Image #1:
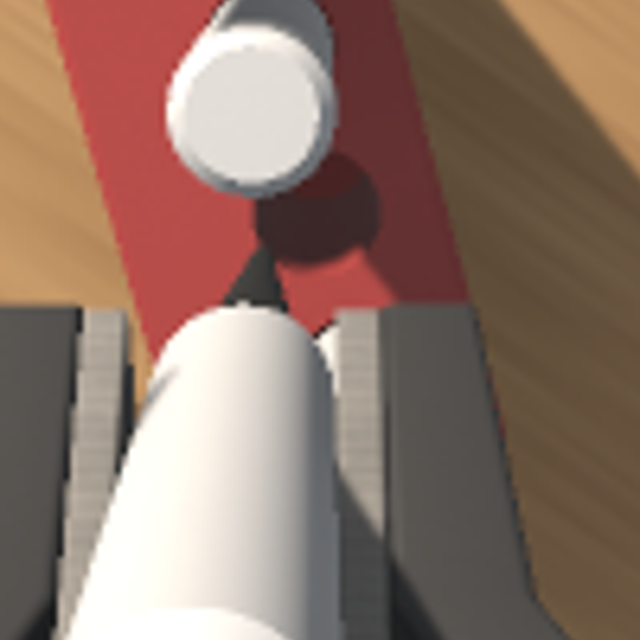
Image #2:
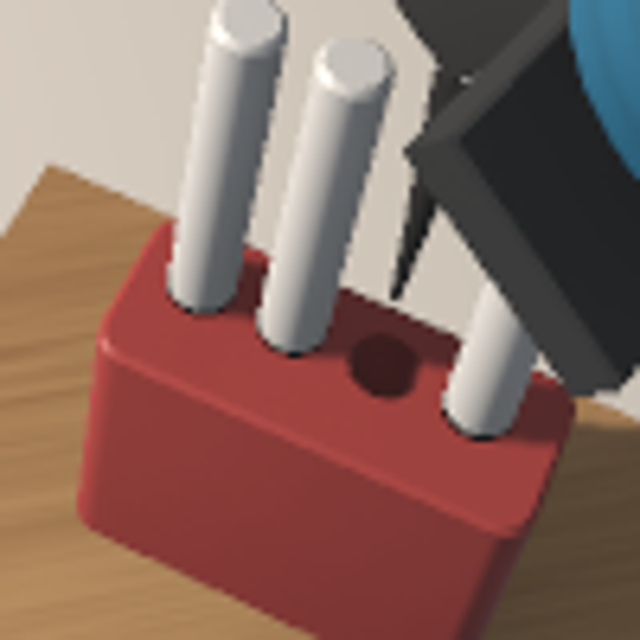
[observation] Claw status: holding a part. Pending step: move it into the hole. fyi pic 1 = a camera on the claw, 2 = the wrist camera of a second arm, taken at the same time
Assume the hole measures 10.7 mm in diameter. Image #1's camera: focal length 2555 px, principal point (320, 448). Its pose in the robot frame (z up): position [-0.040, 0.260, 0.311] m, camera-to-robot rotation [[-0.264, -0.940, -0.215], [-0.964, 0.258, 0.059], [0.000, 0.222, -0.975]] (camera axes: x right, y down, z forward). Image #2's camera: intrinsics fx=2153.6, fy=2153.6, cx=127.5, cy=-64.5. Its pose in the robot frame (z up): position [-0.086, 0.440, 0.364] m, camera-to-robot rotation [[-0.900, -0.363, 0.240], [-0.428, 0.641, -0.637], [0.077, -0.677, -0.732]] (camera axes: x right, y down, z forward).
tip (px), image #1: (263, 254)
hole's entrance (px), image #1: (316, 213)
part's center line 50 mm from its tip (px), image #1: (243, 389)
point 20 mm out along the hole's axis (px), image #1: (316, 248)
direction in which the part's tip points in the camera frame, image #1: [0.00, -0.22, 0.97]
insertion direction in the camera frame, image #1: [0.00, -0.22, 0.97]
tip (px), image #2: (395, 296)
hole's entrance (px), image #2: (384, 366)
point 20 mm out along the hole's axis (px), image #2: (408, 288)
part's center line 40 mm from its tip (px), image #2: (451, 112)
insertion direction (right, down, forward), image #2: [-0.08, 0.68, 0.73]
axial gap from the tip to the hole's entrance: 22.4 mm
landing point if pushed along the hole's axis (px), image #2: (368, 384)
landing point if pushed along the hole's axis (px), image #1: (269, 214)
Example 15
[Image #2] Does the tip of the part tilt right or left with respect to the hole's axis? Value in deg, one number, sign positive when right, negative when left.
0
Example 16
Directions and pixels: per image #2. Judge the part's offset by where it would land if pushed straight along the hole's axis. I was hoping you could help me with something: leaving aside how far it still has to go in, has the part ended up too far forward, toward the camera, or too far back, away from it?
forward
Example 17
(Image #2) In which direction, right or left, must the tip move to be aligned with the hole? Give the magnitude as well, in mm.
right, 1.3 mm
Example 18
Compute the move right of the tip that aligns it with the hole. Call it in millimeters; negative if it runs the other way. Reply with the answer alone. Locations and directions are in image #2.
1.3
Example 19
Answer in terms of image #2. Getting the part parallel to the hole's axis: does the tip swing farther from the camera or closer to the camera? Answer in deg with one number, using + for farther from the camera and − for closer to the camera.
0
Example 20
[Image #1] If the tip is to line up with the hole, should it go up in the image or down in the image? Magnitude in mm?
up, 0.1 mm
